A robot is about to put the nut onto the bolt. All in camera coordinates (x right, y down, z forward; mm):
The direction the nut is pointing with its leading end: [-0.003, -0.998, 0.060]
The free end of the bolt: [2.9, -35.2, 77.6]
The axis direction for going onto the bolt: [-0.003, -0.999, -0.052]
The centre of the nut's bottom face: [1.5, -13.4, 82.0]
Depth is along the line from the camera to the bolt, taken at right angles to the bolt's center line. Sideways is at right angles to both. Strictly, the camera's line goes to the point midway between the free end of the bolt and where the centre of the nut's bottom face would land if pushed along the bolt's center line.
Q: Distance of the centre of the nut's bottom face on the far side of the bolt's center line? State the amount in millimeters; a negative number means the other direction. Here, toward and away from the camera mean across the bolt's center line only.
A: 3.3

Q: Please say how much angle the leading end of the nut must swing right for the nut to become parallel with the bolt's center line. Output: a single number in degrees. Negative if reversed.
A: 0.2

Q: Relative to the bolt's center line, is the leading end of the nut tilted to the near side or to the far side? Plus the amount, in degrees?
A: 6.4° to the far side

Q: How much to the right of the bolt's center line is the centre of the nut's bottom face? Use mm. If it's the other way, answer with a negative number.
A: -1.5
